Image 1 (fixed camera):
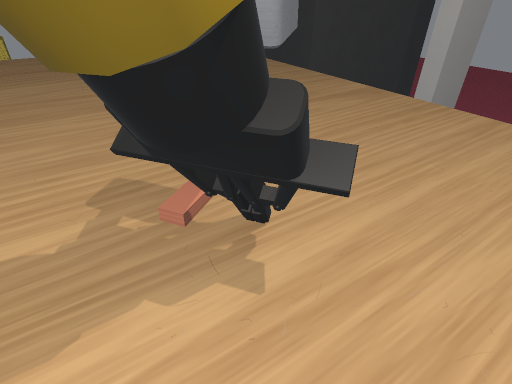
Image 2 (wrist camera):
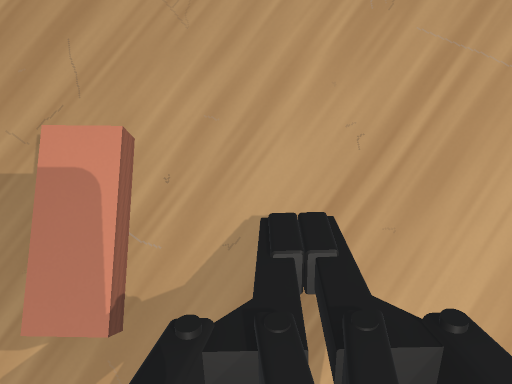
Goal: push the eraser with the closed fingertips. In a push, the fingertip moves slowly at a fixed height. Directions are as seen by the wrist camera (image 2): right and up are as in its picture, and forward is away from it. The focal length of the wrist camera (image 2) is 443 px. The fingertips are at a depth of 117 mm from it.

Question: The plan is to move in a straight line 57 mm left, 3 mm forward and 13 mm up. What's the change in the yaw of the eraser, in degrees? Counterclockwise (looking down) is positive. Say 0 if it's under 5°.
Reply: 16

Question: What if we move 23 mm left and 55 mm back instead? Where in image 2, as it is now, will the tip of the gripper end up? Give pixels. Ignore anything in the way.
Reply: (167, 267)
